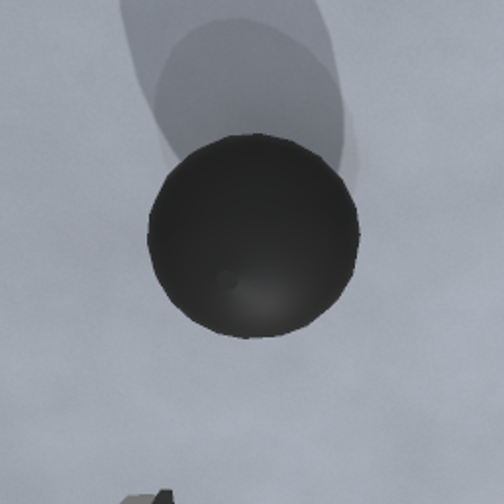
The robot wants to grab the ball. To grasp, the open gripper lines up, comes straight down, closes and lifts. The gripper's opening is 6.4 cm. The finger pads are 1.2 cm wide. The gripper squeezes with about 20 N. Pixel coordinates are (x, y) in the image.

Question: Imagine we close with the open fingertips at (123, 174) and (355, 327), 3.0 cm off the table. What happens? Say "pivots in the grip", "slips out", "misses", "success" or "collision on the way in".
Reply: success
